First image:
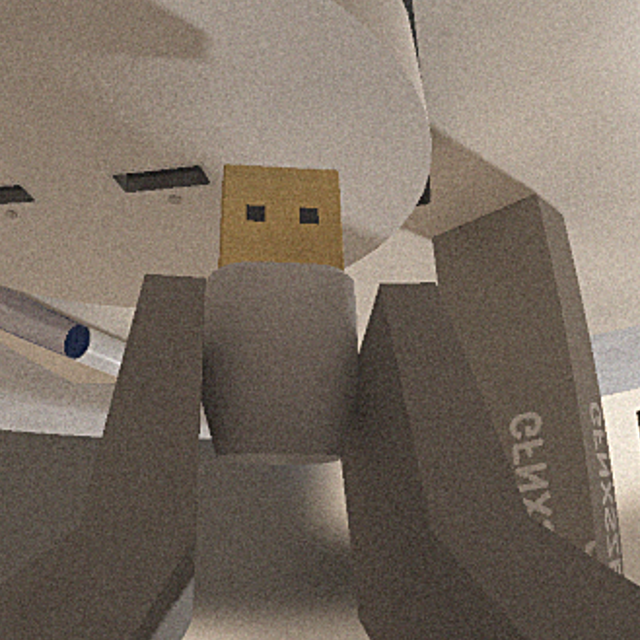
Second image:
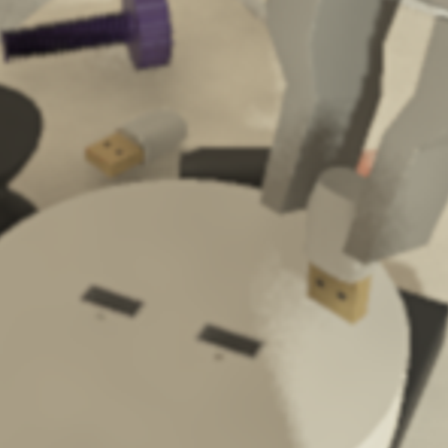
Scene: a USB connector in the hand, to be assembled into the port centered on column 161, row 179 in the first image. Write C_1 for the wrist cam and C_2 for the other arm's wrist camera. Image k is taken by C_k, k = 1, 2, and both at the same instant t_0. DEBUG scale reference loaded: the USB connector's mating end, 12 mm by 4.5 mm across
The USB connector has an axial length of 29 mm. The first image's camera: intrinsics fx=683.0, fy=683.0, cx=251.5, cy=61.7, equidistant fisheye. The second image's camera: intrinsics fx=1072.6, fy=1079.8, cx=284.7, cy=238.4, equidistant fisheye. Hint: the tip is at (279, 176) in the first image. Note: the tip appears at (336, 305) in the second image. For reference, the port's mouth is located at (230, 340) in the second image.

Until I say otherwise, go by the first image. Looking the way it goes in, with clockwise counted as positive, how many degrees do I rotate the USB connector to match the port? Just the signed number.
-19
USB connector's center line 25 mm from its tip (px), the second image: (346, 203)
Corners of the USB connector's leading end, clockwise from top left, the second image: (305, 297), (320, 285), (367, 314), (353, 326)

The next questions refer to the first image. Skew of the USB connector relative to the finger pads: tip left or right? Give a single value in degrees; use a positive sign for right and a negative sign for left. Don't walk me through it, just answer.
0
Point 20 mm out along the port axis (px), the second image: (231, 263)
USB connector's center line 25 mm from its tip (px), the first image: (279, 412)
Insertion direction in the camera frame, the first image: [0.01, -0.76, 0.65]

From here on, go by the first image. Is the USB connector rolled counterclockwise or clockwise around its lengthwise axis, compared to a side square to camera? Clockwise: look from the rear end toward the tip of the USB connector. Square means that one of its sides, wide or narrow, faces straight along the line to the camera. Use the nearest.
Clockwise
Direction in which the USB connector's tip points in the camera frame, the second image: [-0.04, 0.77, 0.64]
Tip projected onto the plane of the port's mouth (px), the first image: (278, 116)

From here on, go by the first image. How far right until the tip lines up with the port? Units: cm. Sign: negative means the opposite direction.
-1.38

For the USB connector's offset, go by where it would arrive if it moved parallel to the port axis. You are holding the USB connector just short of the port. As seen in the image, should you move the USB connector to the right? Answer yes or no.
No
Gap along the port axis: 0.80 cm
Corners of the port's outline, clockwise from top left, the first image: (111, 174), (200, 164), (211, 183), (125, 192)
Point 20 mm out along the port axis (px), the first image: (147, 324)
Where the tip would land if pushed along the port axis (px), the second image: (333, 335)

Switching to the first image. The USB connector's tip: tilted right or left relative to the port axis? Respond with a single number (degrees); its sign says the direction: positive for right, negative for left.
0

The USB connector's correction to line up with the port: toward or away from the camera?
Away

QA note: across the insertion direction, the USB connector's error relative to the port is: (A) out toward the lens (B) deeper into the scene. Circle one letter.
A
